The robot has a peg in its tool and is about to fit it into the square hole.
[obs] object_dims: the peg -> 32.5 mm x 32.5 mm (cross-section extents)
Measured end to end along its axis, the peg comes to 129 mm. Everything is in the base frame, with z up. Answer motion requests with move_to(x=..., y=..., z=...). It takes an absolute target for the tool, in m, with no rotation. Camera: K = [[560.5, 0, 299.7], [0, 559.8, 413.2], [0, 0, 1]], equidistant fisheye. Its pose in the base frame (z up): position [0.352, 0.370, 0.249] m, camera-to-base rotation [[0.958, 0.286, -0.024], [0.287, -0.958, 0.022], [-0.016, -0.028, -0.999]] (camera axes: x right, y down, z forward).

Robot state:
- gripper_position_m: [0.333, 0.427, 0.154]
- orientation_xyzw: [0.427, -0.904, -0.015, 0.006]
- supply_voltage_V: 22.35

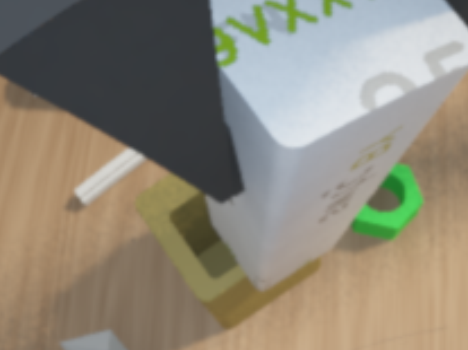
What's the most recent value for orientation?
[0.427, -0.904, -0.015, 0.006]
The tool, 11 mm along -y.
move_to(x=0.333, y=0.416, z=0.154)
